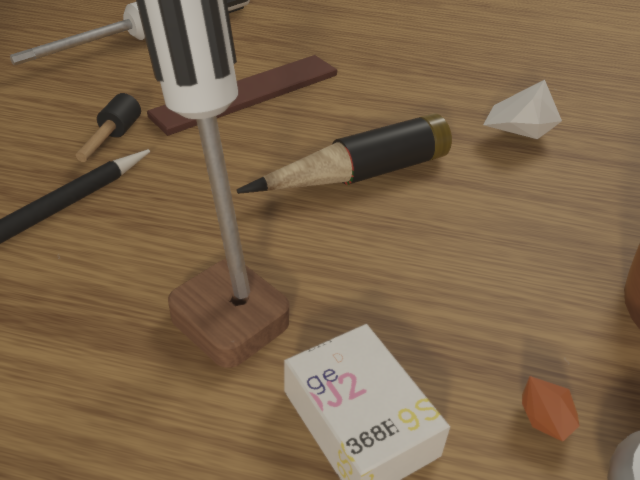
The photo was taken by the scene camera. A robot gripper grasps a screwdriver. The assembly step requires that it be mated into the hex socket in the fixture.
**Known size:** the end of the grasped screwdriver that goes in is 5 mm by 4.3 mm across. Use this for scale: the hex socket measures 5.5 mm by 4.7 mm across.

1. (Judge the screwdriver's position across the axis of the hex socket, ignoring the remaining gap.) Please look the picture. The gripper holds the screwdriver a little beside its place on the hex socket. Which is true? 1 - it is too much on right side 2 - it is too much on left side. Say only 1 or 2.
1

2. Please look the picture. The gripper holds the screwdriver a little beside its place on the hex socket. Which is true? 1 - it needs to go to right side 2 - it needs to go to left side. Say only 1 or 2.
2

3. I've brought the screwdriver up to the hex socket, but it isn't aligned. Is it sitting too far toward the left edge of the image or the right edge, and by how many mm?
The right edge, 1 mm

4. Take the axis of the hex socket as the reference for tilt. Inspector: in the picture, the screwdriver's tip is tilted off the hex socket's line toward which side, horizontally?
Right

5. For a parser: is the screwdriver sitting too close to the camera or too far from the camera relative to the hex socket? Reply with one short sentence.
It is too far from the camera.

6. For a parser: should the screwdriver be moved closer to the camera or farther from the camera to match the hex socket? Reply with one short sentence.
It should be moved closer to the camera.

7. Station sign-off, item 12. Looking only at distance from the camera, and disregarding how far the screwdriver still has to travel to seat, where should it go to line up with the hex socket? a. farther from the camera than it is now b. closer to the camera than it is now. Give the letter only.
b

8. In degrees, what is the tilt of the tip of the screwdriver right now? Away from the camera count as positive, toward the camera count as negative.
-8°

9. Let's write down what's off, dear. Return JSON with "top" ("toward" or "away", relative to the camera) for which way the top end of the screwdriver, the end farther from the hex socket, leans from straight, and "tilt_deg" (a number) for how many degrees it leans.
{"top": "away", "tilt_deg": 8}
